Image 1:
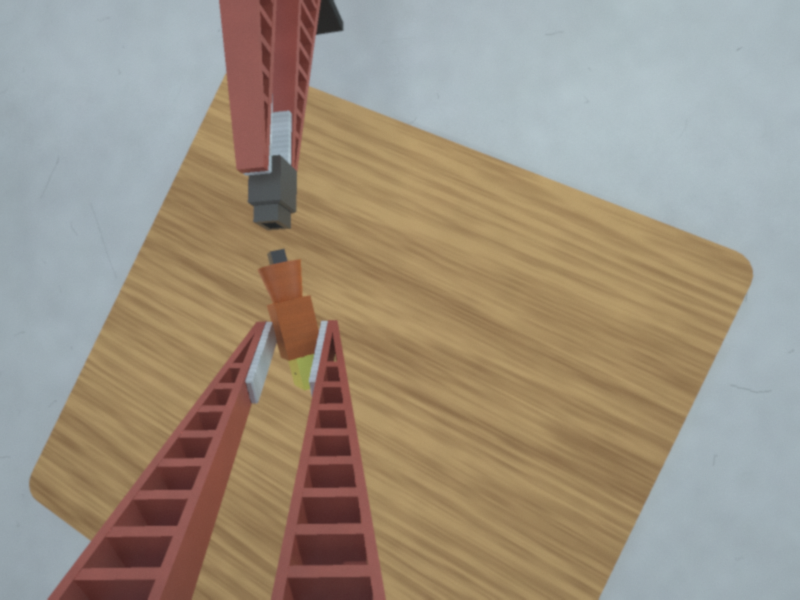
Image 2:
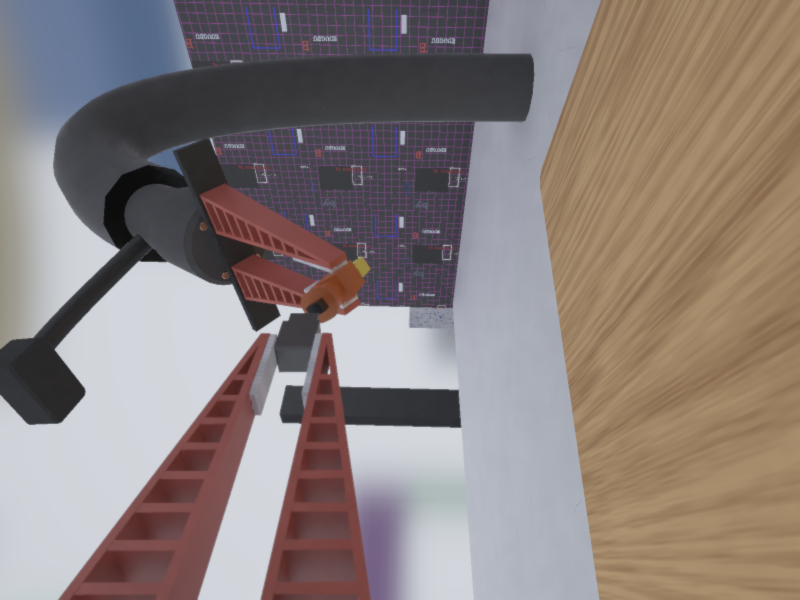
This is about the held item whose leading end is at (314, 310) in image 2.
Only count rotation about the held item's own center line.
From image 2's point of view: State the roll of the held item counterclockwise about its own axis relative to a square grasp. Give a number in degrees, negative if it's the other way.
25
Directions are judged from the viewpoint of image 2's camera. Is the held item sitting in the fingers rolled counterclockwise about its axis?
yes
